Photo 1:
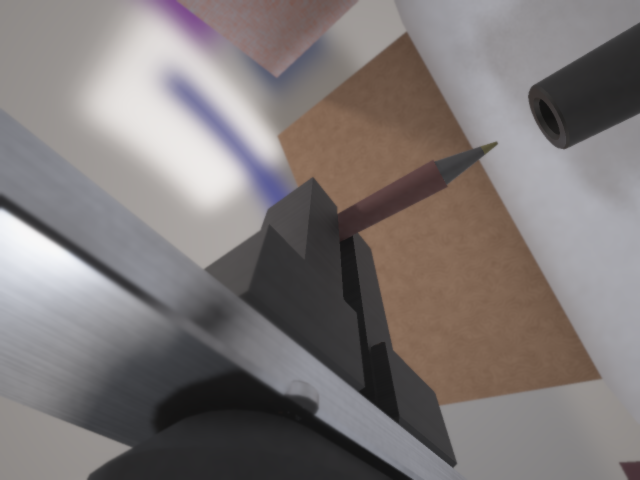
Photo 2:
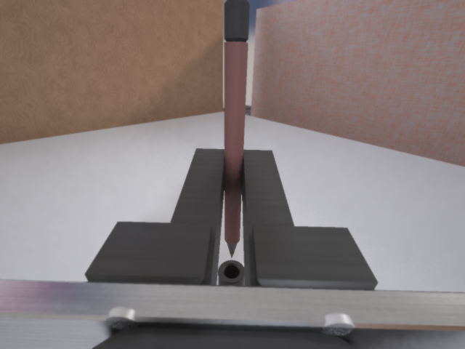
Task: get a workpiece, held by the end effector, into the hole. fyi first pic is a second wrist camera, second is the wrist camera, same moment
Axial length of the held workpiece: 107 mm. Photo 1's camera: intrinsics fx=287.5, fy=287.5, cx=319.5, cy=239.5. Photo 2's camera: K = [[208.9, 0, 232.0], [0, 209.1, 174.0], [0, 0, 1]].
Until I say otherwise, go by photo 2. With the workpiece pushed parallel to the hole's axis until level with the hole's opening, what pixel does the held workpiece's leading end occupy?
(231, 269)

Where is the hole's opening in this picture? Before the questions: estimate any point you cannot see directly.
(231, 270)

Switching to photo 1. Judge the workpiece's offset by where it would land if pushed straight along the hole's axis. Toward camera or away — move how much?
0.9 mm toward the camera.

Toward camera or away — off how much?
0.9 mm away from the camera.

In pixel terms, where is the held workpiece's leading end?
(497, 142)

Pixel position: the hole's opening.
(546, 119)

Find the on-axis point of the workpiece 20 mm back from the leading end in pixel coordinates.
(414, 187)

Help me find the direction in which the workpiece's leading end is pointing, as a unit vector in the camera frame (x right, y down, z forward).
[0.79, -0.42, -0.45]

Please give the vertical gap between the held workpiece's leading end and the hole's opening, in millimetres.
9.1

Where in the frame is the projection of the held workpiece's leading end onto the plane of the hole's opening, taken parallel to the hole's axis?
(543, 117)

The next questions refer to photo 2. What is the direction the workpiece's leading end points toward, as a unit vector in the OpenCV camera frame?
[-0.02, 0.89, 0.46]

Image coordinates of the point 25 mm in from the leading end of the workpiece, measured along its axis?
(232, 220)

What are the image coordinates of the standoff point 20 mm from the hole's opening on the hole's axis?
(232, 243)

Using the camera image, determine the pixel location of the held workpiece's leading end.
(231, 257)

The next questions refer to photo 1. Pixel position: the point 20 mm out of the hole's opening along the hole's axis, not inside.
(450, 169)

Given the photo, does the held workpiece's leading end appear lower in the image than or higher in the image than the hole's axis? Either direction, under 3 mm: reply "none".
none
